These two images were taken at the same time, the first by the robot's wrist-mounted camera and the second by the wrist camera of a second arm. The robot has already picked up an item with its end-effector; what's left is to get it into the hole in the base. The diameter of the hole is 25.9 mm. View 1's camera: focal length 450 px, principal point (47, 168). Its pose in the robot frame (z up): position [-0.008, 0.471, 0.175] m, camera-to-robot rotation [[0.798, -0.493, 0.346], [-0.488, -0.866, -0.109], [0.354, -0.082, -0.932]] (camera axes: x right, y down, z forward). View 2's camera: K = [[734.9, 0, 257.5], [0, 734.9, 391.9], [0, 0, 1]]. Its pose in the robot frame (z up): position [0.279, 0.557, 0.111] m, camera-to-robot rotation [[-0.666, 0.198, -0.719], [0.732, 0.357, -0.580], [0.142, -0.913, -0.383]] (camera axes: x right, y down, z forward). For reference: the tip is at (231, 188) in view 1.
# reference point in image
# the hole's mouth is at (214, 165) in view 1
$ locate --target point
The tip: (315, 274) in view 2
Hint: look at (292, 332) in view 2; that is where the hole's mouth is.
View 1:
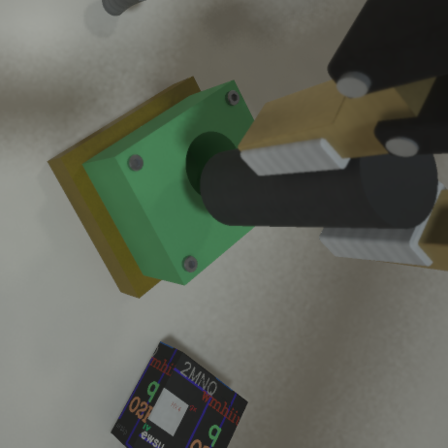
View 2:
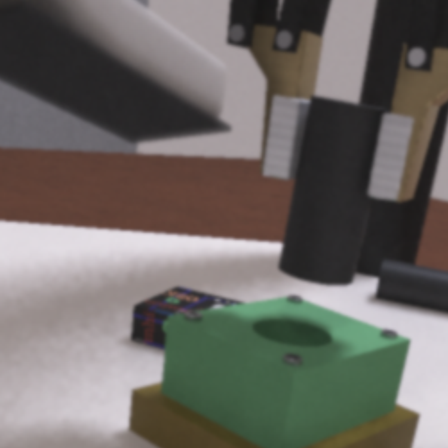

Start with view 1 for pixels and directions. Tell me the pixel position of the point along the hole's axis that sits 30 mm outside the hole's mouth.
(281, 157)

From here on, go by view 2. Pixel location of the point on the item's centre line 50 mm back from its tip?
(350, 110)

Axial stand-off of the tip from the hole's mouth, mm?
17.1 mm

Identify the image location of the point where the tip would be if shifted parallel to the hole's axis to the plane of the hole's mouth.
(306, 324)

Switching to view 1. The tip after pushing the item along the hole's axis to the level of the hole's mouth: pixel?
(196, 190)

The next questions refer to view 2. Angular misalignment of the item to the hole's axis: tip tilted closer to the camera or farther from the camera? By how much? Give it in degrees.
Farther, 1°

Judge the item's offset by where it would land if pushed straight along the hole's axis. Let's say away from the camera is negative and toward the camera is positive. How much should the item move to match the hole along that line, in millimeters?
+11.6 mm

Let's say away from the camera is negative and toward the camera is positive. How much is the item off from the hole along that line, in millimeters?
-11.6 mm

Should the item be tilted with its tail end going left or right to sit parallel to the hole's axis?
Left

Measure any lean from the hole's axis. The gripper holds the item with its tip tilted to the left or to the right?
The tip is tilted to the left.

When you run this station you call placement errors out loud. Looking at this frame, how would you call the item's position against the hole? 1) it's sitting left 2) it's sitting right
2
